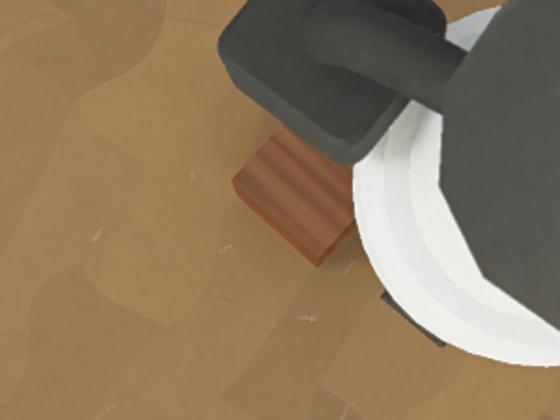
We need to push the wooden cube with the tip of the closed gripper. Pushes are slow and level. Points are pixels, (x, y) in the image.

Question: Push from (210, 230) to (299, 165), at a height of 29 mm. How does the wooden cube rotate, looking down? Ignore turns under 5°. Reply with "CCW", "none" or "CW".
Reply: CW
